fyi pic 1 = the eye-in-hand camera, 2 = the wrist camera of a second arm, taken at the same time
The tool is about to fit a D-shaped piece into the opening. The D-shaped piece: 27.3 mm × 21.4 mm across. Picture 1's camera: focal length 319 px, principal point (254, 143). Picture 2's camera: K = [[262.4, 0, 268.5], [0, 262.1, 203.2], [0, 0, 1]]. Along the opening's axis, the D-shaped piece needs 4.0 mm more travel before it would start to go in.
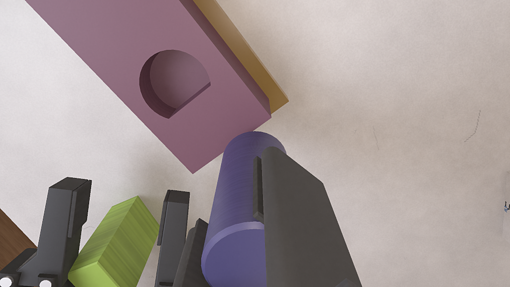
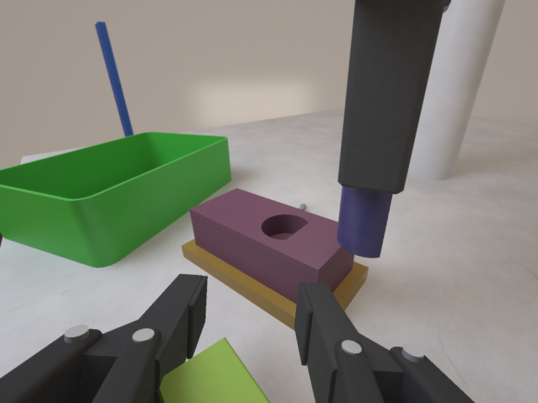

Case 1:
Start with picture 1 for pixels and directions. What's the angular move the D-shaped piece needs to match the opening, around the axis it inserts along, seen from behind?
13 degrees clockwise
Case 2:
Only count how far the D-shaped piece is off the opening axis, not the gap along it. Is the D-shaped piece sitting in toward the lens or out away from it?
out
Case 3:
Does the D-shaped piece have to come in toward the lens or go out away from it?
in
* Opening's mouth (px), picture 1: (175, 86)
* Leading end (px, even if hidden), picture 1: (255, 160)
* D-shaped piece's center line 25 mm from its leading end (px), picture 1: (255, 192)
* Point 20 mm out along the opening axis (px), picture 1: (161, 100)
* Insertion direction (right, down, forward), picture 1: [0.00, -0.40, 0.92]
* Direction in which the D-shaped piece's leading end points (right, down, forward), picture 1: [0.00, -0.40, 0.92]
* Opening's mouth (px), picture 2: (285, 226)
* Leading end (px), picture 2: (365, 242)
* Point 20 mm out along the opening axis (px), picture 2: (285, 194)
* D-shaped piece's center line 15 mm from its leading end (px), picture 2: (369, 215)
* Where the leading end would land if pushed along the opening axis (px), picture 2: (364, 248)
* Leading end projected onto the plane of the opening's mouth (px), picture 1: (255, 156)
